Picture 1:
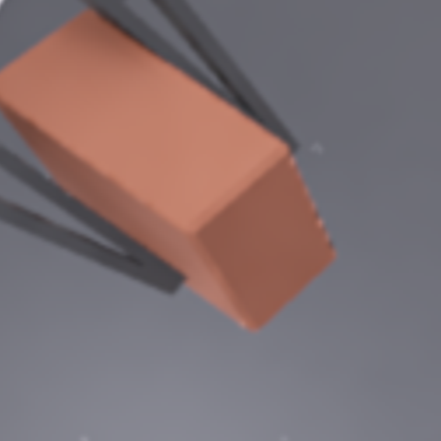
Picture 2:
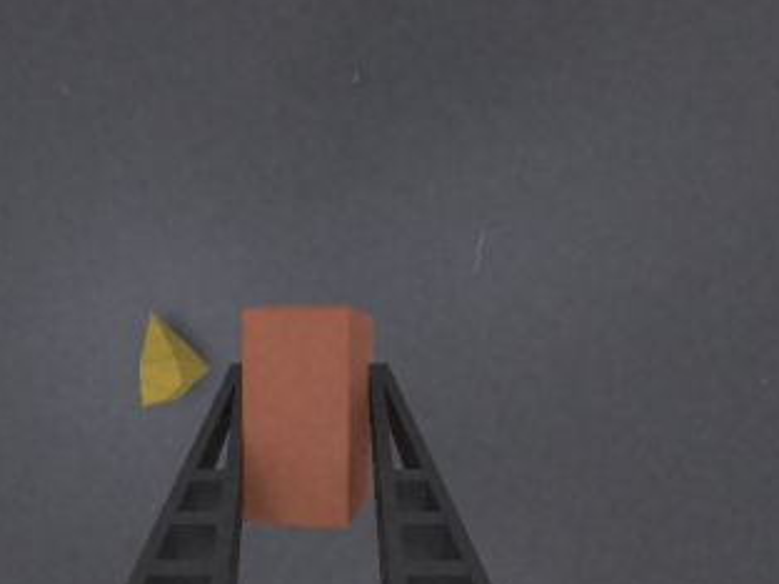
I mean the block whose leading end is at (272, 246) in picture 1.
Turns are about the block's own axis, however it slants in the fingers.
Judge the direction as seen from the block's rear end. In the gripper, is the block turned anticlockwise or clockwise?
anticlockwise
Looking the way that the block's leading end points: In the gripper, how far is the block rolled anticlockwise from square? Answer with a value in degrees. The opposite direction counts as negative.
+13
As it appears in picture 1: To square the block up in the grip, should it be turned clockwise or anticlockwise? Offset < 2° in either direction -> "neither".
anticlockwise
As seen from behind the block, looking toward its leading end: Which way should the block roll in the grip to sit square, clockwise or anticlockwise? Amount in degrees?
clockwise, 13°
